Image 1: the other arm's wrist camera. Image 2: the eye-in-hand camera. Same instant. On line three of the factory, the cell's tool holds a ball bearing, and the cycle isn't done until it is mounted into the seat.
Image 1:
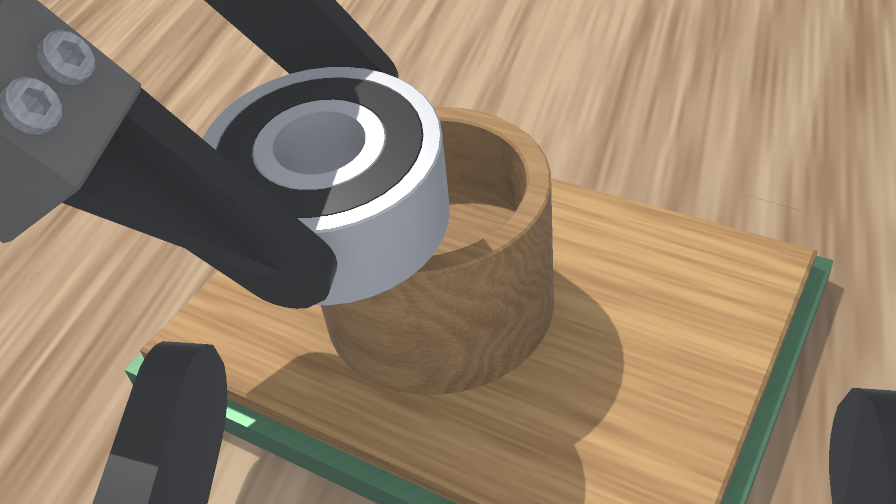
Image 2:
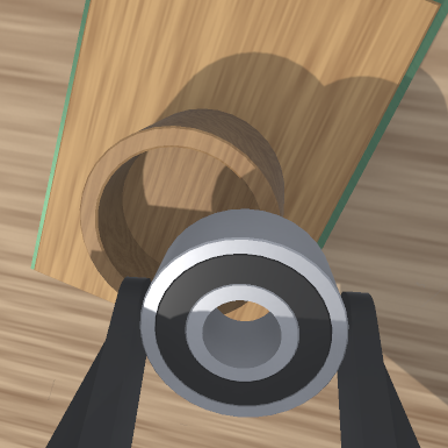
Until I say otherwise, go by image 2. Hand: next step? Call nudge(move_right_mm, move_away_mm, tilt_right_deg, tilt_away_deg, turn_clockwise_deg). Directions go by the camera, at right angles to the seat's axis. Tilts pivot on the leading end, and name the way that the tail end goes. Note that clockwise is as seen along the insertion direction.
nudge(-17.8, -4.5, -3, 3, 0)
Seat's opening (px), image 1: (421, 181)
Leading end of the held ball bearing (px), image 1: (336, 215)
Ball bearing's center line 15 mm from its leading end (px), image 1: (320, 145)
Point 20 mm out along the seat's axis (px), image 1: (406, 83)
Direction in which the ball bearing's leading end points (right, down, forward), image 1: [0.07, 0.66, 0.75]
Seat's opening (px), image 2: (176, 232)
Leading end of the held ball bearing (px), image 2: (243, 292)
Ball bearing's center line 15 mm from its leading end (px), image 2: (241, 333)
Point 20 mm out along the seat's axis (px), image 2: (148, 275)
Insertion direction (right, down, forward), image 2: [0.18, -0.37, 0.91]
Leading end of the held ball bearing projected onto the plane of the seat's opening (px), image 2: (246, 280)
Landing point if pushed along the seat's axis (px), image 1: (342, 239)
